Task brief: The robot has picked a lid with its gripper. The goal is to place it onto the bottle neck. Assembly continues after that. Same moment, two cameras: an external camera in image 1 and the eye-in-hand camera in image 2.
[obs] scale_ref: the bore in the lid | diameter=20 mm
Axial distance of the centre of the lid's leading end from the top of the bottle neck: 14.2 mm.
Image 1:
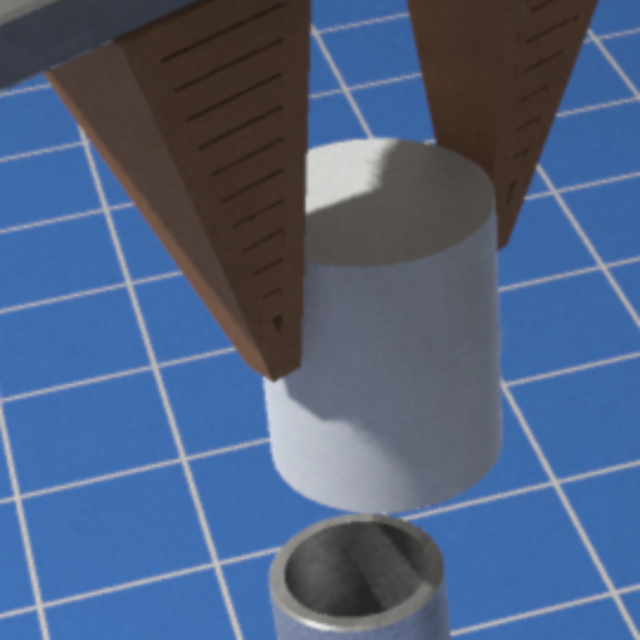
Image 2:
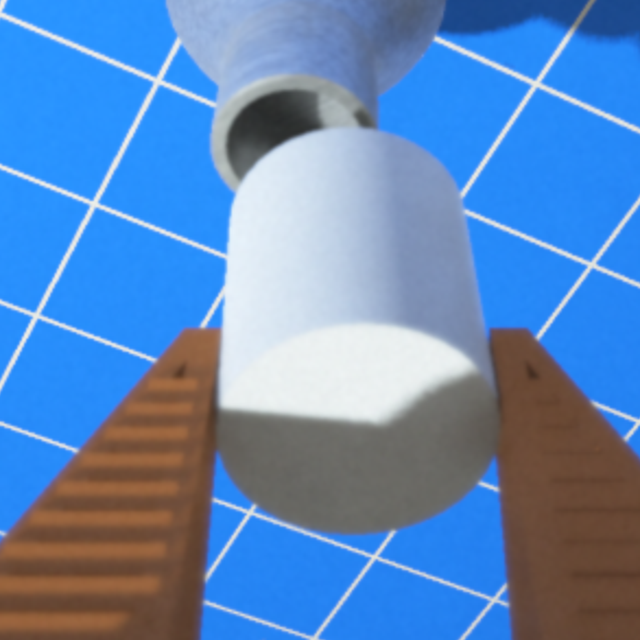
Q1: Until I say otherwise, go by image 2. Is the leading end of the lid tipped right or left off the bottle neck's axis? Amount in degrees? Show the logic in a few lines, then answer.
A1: Leading end at [348, 224]
30 mm back along its center line: [358, 433]
If it were straight, that would be at [346, 433]
The difference has a component of 12.5 px right
At about 11.46 px/mm, that's 12.5 / 11.46 = 1.1 mm
Its back end leans asin(1.1 / 30) = 2° that way, so its leading end points left
Final answer: left, 2 deg
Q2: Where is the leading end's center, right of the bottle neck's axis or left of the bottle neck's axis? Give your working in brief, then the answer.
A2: Leading end at [348, 224], bottle neck at [295, 148]
Gap along the axis ≈ 14.2 mm
Pushed straight on, it lands at [348, 149]
Its miss has a component of 53.6 px right
Scale that way ≈ 8.71 px/mm
Offset = 53.6 / 8.71 = 6.2 mm
Final answer: right
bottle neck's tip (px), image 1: [355, 568]
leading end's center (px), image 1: [387, 442]
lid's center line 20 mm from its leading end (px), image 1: [376, 286]
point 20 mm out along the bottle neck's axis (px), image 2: [287, 257]
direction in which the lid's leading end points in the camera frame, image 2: [-0.04, -0.48, 0.88]
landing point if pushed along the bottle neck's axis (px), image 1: [398, 541]
